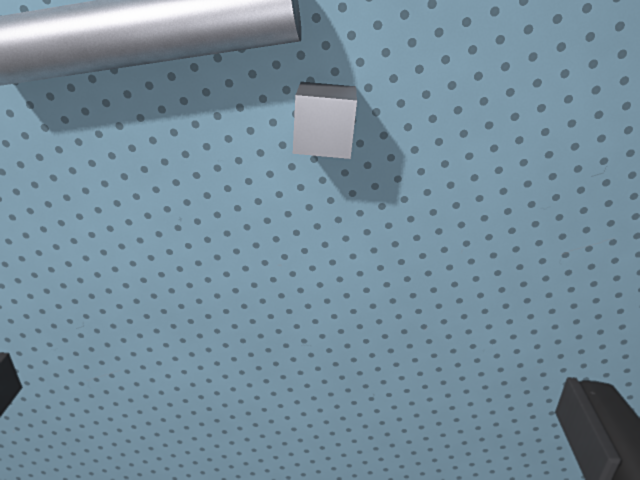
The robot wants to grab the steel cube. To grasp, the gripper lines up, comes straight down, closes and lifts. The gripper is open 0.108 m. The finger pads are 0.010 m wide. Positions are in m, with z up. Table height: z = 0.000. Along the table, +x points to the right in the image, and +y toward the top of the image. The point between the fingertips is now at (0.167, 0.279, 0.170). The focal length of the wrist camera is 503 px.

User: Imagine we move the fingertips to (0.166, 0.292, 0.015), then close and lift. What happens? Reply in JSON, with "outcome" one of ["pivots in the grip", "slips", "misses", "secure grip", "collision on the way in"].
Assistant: {"outcome": "secure grip"}
